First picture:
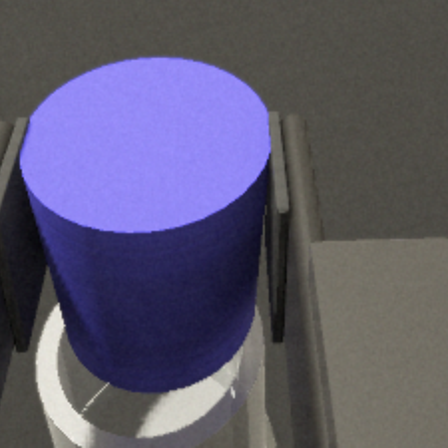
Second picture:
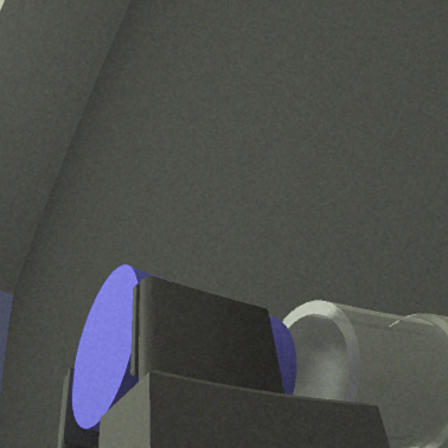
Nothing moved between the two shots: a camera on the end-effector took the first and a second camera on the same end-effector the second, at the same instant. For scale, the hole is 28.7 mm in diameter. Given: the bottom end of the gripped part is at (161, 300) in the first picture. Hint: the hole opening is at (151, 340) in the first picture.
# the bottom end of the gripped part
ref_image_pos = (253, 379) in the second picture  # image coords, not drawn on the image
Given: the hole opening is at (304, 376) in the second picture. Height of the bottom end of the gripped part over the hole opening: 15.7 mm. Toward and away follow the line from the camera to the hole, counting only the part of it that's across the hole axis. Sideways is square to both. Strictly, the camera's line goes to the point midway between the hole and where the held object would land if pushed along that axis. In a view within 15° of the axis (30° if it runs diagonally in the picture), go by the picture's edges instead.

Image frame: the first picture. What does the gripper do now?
Move the gripped part 2 mm left and 5 mm away from the camera. Then slide it straight in.
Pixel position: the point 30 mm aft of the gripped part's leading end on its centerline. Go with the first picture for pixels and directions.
(148, 137)
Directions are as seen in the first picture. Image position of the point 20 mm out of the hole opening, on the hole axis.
(138, 254)
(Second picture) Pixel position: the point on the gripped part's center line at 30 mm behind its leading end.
(106, 346)
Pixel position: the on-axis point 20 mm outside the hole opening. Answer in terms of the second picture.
(223, 365)
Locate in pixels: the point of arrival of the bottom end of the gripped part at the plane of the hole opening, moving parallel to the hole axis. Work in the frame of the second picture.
(317, 387)
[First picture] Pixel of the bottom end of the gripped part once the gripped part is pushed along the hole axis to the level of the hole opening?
(170, 366)
